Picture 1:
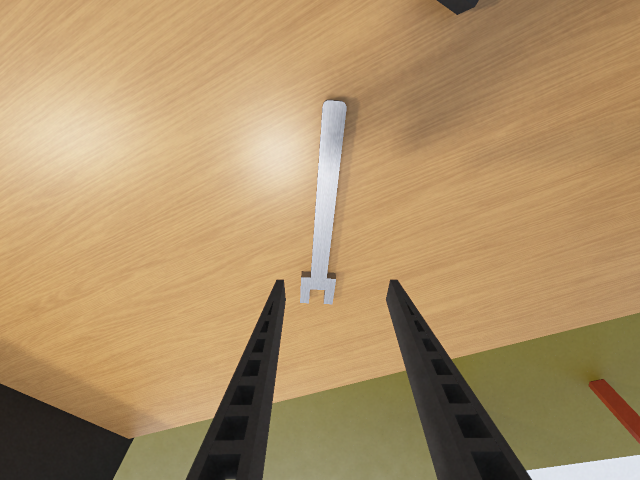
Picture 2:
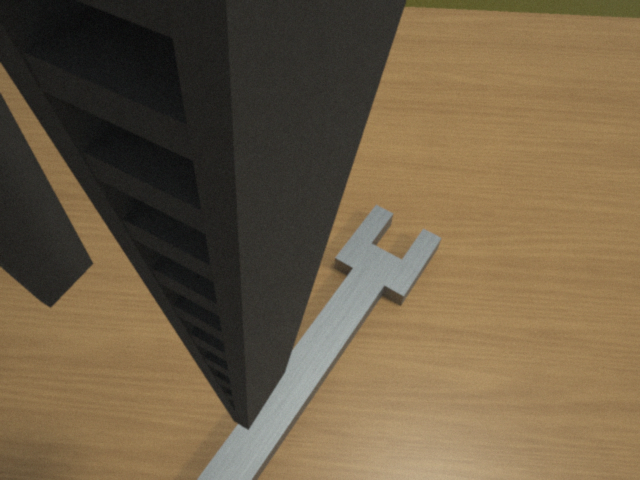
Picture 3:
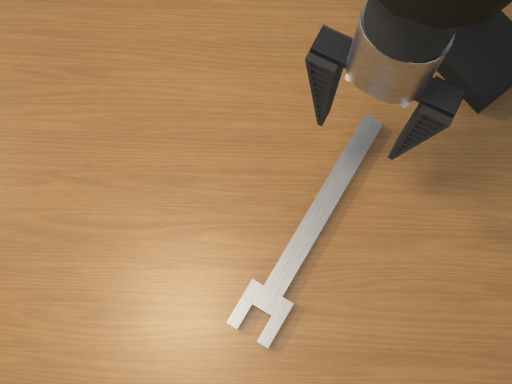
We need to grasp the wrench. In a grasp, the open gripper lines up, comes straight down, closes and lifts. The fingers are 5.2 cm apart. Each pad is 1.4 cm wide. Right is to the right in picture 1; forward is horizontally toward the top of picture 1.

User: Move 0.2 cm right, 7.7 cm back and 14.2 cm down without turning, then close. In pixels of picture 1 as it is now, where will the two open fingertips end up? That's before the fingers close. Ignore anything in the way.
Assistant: (305, 250) and (349, 250)

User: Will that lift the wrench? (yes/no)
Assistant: yes
